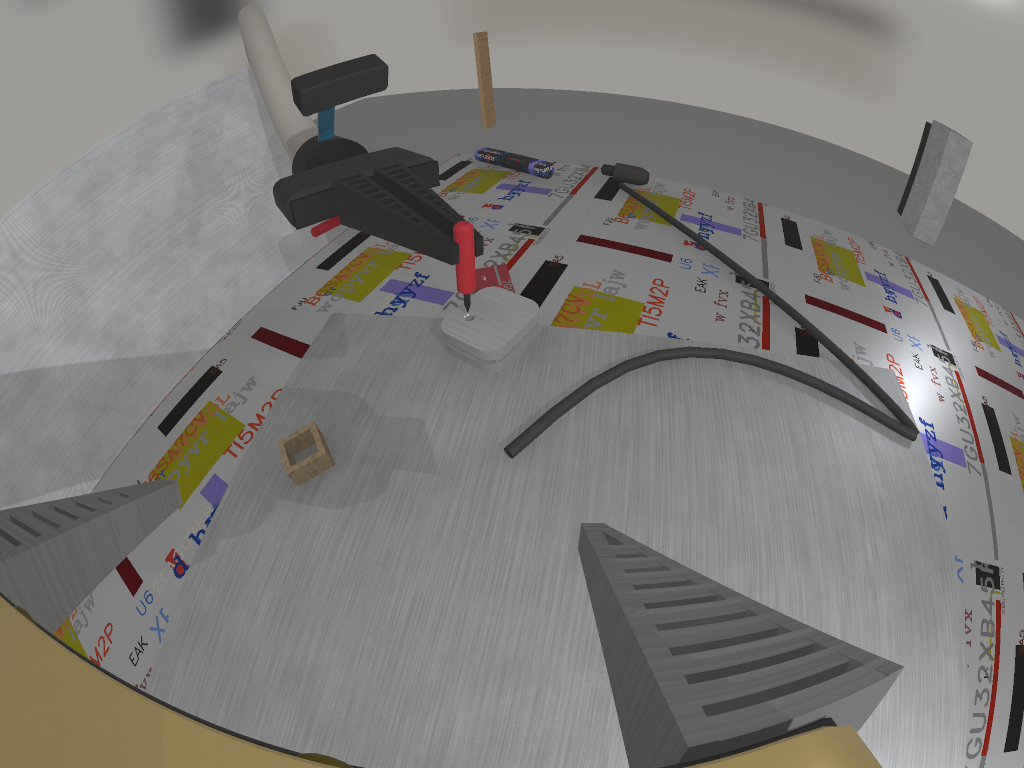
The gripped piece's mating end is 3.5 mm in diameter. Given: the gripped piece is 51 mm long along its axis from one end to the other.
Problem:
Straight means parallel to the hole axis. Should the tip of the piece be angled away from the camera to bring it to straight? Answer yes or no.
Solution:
yes

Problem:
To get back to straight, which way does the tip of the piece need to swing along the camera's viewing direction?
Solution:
Away from the camera

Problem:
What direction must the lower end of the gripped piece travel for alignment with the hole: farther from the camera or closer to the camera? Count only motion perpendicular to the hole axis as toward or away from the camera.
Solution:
Closer

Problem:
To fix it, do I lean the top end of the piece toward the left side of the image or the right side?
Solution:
Left side

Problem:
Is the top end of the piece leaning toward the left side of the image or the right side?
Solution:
Right side
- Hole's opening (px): (469, 317)
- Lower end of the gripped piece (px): (467, 312)
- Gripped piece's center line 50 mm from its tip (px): (463, 224)
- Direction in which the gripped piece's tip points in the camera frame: [-0.02, 0.71, 0.71]
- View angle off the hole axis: 51°
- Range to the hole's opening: 22.3 cm
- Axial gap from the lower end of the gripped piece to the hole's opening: 0.0018 m
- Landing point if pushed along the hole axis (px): (468, 314)
